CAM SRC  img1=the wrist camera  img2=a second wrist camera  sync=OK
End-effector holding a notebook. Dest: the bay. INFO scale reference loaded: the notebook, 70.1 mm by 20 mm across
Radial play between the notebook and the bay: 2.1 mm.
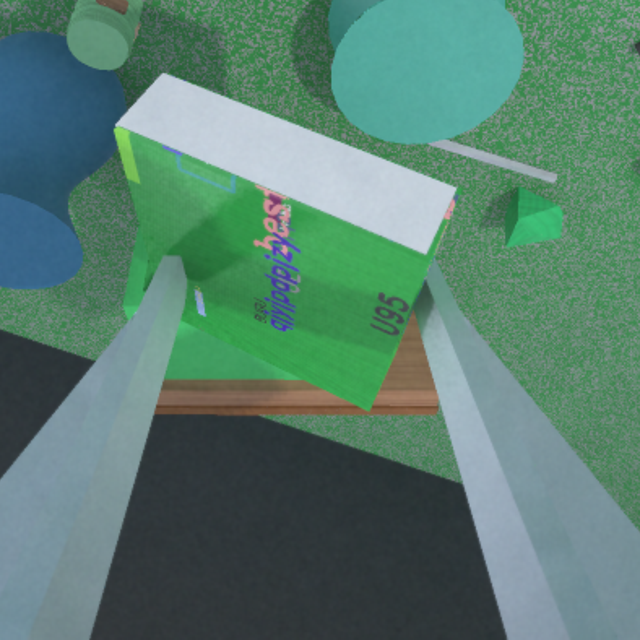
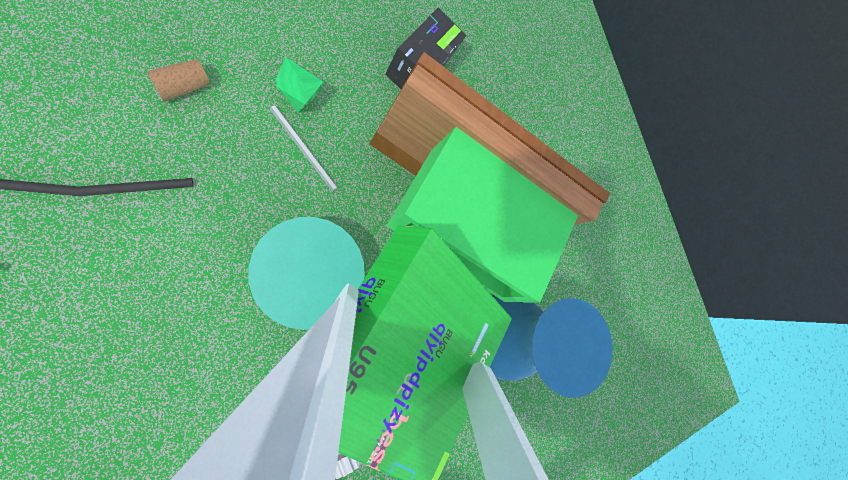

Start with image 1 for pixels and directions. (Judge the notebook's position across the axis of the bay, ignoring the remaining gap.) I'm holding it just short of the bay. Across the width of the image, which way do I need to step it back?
To the left.
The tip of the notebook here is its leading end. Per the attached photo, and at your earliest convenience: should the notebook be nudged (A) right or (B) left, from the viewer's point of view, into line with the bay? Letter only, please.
B
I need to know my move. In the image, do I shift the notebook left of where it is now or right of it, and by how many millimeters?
Left of it, 7.7 mm
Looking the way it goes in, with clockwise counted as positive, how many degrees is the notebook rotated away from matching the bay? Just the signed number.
+26
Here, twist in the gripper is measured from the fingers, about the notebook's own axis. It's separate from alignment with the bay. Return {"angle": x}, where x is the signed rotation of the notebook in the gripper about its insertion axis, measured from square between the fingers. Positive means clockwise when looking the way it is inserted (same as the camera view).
{"angle": 26}
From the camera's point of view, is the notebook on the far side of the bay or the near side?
The near side
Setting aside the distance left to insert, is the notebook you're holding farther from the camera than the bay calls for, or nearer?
Nearer
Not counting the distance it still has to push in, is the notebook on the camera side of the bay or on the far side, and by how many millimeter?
On the camera side, 40.3 mm.
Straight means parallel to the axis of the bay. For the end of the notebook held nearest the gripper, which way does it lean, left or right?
right
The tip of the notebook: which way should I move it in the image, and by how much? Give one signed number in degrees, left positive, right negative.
-2°
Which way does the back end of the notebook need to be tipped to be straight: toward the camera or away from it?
The back end needs to be tipped away from the camera.
